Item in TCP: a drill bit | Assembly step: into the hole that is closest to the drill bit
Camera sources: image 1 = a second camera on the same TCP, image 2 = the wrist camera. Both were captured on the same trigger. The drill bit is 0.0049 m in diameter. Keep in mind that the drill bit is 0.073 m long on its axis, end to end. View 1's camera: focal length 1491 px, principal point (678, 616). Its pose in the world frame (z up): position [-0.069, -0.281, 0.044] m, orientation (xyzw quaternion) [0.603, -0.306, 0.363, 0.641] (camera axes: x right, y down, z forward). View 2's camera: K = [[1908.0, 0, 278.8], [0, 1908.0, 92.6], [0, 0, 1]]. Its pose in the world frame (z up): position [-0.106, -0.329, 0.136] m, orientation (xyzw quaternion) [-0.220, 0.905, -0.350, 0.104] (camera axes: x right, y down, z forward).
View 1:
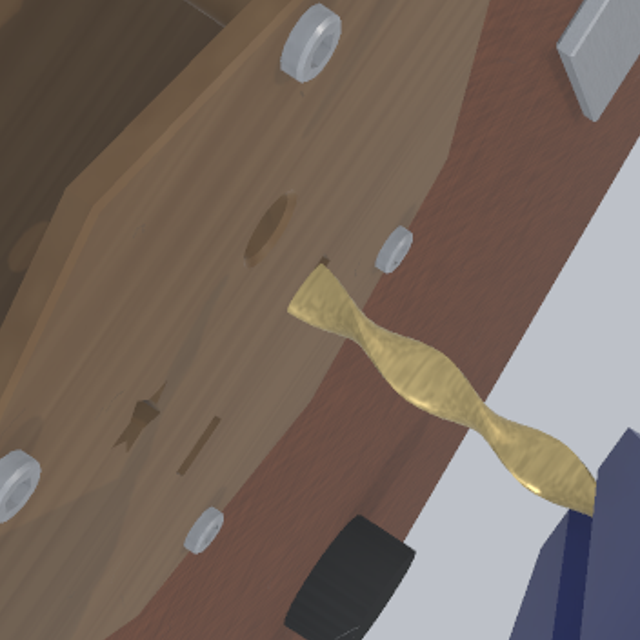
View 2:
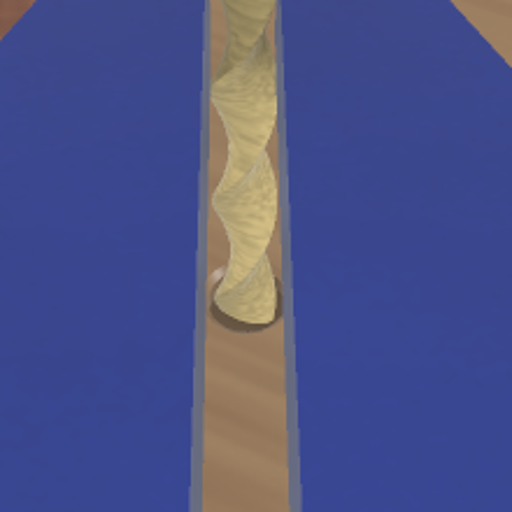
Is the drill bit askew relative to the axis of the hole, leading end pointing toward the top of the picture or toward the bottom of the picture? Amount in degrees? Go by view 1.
3° up
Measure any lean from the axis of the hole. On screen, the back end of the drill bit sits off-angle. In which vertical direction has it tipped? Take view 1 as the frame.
Down
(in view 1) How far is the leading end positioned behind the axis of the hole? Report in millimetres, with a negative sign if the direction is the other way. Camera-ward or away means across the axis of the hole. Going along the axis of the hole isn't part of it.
-5.5
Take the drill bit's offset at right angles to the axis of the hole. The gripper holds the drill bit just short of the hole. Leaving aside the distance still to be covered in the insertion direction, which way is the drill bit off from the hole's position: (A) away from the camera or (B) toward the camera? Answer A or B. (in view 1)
B
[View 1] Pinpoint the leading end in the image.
(304, 287)
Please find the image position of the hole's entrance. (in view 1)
(270, 229)
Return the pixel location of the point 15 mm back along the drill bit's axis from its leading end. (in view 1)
(454, 399)
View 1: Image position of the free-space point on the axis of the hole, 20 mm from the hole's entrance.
(469, 363)
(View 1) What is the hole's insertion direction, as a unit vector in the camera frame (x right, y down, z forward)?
[-0.83, -0.55, -0.08]
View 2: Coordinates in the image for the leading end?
(244, 309)
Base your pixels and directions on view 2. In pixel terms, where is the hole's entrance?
(247, 295)
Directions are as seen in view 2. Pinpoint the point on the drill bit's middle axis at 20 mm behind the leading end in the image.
(243, 146)
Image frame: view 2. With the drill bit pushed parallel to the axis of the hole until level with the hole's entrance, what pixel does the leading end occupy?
(248, 355)
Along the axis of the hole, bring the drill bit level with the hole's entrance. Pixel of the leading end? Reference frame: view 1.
(238, 243)
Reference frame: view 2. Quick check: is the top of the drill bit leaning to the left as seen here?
No.
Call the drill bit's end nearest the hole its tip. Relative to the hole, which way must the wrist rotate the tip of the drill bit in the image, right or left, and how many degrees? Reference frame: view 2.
Right, 2 degrees
